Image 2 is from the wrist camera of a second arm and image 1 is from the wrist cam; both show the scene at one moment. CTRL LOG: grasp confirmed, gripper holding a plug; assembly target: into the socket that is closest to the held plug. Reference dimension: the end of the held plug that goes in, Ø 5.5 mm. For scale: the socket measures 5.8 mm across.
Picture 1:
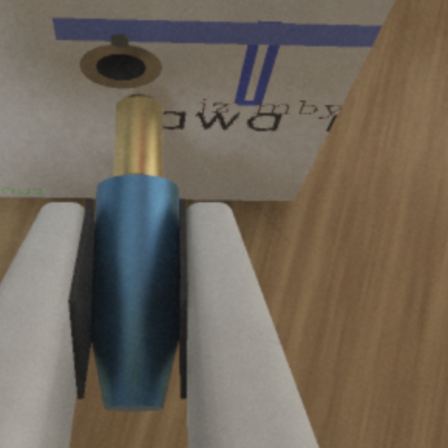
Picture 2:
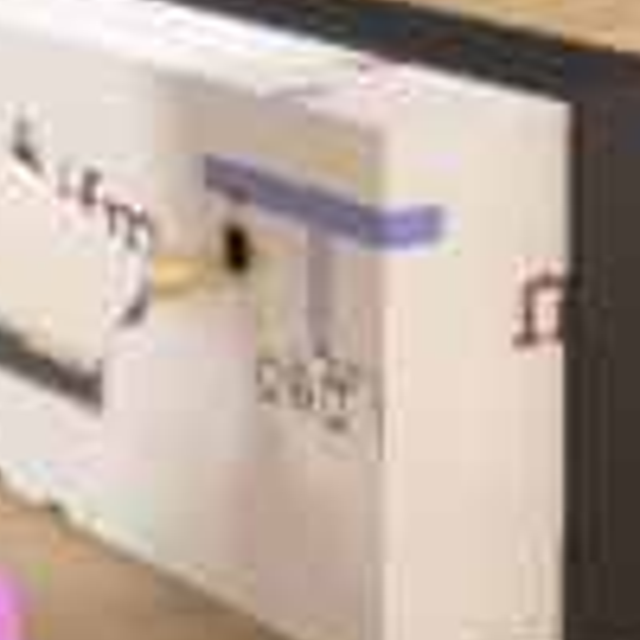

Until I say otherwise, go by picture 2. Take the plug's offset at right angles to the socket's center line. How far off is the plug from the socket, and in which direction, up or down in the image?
1.6 mm down

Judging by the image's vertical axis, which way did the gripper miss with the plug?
Down

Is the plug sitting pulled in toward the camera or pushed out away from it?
Pulled in toward the camera, 1.9 mm.
